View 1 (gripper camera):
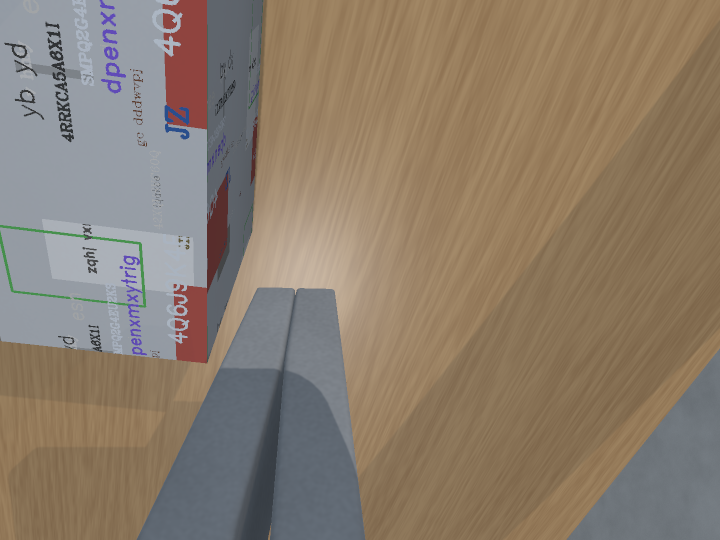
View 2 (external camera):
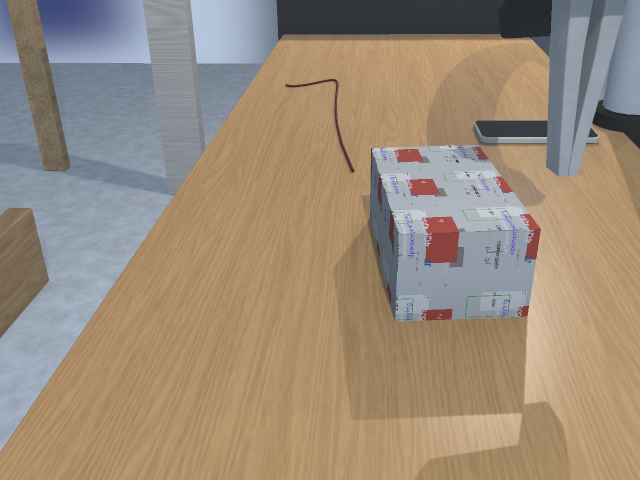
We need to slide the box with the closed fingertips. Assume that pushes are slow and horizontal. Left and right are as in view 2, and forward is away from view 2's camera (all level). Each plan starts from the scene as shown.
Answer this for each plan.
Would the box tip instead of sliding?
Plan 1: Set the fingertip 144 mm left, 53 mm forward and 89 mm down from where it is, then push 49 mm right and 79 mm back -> No
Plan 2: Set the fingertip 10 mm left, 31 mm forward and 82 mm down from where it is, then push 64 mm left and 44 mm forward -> No
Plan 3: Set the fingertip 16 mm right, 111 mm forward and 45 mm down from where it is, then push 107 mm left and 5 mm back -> No
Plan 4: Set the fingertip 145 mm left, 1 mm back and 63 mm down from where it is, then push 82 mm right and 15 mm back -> No
